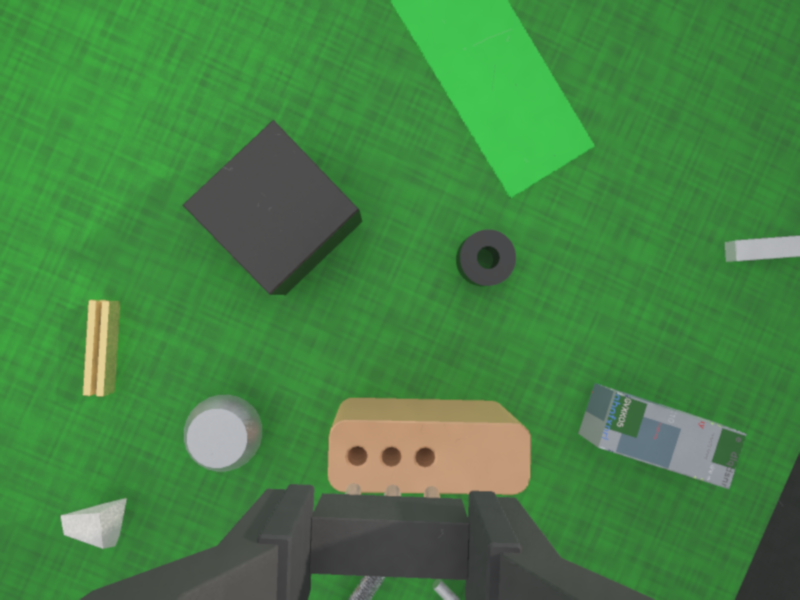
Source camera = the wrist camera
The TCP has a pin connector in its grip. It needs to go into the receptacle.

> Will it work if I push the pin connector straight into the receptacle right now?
No. Swing the pin connector's back end 2° right and 3° away from the camera, pivoting on its leading end. Move the pin connector 3.6 mm towards the camera. Then push it straight in.
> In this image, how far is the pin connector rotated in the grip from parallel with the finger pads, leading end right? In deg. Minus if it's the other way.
+1
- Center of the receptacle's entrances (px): (391, 457)
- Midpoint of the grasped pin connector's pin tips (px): (392, 492)
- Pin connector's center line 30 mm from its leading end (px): (389, 539)
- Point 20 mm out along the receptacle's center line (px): (393, 480)
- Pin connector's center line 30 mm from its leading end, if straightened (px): (395, 546)
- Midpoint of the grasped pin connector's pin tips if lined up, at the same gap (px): (393, 480)
